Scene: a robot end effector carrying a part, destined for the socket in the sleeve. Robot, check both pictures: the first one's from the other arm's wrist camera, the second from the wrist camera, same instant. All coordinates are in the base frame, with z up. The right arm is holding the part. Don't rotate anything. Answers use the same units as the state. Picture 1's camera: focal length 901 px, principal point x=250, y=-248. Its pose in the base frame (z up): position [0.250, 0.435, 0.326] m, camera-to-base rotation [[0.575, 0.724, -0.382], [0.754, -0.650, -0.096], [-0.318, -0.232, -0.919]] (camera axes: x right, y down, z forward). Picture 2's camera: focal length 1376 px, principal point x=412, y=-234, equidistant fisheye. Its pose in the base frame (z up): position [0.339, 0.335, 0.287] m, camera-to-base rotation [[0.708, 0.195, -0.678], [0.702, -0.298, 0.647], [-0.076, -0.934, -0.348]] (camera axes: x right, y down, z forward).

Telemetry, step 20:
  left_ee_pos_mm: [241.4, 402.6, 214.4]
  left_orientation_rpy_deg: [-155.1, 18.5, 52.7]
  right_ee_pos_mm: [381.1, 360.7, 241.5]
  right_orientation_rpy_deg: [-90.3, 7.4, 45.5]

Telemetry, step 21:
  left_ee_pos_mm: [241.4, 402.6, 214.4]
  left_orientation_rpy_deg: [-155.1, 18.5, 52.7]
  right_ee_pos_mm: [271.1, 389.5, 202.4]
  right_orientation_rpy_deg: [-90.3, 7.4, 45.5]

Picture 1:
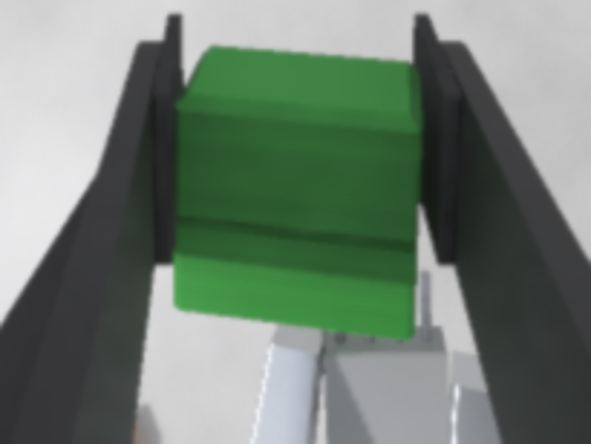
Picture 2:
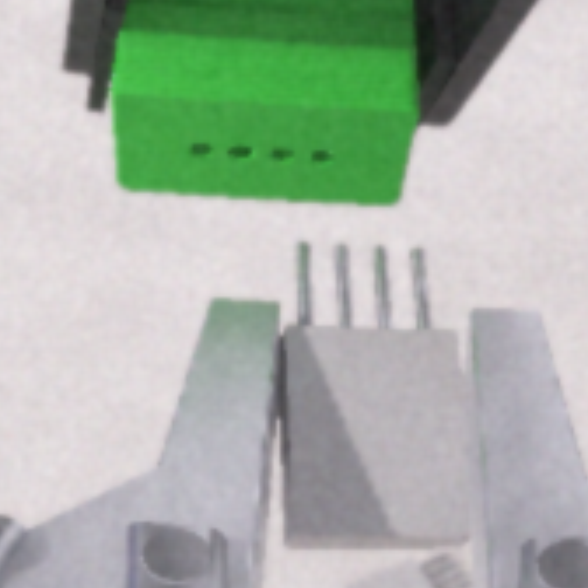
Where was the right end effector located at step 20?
[381.1, 360.7, 241.5]
